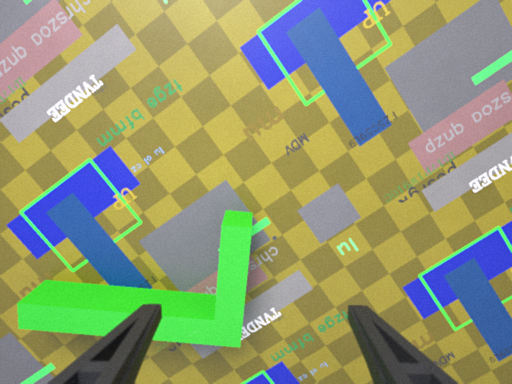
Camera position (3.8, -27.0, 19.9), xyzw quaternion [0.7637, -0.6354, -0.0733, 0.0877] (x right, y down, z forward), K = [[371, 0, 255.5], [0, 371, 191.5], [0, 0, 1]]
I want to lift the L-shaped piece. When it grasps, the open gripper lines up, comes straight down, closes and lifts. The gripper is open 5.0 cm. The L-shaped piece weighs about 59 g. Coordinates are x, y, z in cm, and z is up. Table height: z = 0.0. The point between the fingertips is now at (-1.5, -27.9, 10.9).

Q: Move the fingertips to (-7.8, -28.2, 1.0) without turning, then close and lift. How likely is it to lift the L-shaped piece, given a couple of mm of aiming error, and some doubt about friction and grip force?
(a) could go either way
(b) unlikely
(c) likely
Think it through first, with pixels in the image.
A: Open fingertips: (196, 315) and (284, 315)
Their height above the table: 1.0 cm
Way in: a finger hits the L-shaped piece at (189, 329).
Answer: b
